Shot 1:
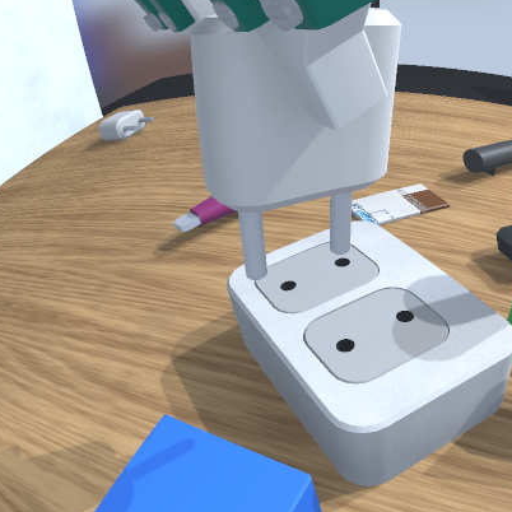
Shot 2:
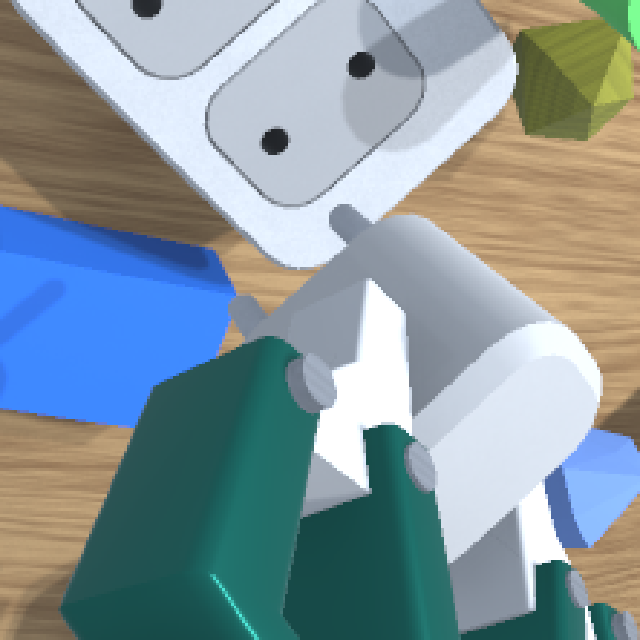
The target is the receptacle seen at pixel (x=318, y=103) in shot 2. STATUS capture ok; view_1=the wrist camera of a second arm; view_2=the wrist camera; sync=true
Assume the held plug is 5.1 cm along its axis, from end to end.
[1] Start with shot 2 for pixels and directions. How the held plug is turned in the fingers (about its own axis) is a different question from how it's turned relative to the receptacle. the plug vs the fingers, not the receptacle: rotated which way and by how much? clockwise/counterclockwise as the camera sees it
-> clockwise, 3°

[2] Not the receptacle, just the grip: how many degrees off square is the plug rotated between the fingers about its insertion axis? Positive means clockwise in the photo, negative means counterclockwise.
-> 3°

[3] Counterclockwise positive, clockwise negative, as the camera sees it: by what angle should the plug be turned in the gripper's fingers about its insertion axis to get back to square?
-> 3°

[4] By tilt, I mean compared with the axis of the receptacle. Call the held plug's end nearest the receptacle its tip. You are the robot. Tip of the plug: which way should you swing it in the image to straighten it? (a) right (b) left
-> a

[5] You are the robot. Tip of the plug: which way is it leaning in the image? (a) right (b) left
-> b

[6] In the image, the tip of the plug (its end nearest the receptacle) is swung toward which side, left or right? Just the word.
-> left

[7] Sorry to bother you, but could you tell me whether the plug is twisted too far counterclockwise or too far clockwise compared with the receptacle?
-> Clockwise

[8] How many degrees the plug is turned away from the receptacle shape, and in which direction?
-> 3° clockwise

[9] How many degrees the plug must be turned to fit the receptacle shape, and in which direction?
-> 3° counterclockwise

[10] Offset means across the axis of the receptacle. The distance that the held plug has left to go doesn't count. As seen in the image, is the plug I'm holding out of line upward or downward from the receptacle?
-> downward

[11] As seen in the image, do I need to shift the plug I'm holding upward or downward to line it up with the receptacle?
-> upward

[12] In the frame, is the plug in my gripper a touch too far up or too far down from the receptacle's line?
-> down

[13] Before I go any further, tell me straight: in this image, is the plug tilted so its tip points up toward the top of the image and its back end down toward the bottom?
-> No

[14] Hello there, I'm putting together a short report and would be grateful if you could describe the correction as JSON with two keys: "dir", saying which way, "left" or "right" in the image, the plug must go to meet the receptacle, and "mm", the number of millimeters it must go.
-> {"dir": "right", "mm": 14}

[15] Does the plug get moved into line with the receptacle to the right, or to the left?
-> right
